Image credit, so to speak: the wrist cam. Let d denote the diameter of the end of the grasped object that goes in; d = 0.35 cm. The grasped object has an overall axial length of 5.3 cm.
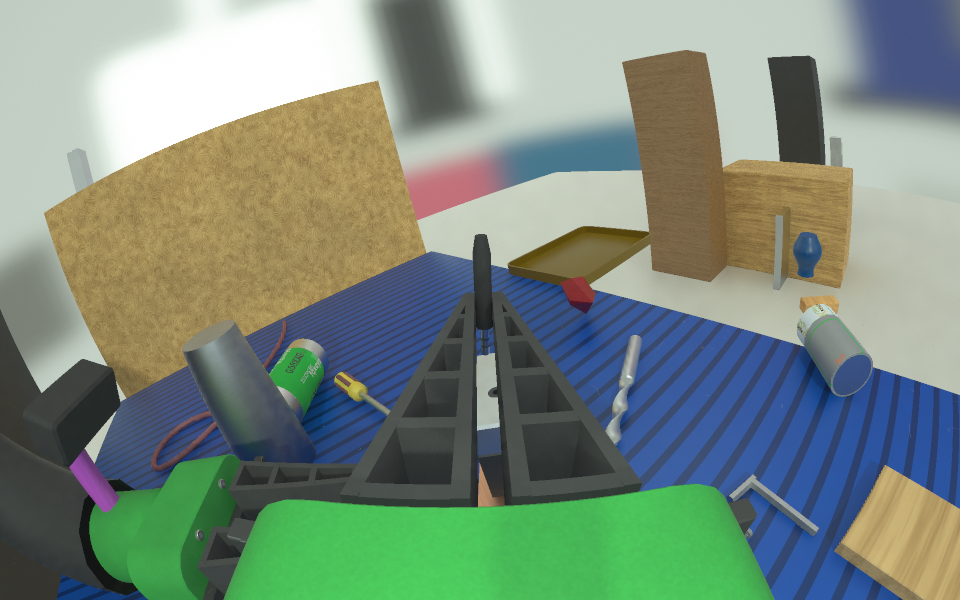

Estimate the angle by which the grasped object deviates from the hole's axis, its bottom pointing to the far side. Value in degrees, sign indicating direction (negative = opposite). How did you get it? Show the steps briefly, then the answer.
If it were straight, the grasped object would be seen about 59° from end-on
It's seen about 57° from end-on
Its upper end leans 59 - 57 = 2° to the near side, so its bottom points to the far side
Answer: 2

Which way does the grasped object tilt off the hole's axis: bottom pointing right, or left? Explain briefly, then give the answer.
Bottom at (485, 354)
50 mm back along its center line: (481, 243)
If it were straight, that would be at (456, 245)
The difference has a component of 24.9 px right
At about 2.61 px/mm, that's 24.9 / 2.61 = 9.5 mm
Its upper end leans asin(9.5 / 50) = 11° that way, so its bottom points left
Answer: left

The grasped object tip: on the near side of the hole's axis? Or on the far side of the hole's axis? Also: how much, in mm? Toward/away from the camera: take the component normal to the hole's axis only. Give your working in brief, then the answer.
Bottom at (485, 354), hole at (496, 392)
Gap along the axis ≈ 24.7 mm
Pushed straight in, it lands at (497, 397)
Its miss has a component of 5.7 px to the near side
Scale that way ≈ 1.27 px/mm
Offset = 5.7 / 1.27 = 4.5 mm
Answer: near side, 4.5 mm

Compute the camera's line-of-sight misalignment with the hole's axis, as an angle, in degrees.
53 deg

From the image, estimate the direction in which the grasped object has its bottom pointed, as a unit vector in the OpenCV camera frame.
[0.04, 0.91, 0.42]

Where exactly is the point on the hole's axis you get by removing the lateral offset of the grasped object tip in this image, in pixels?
(484, 349)

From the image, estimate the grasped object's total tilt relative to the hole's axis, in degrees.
11 deg
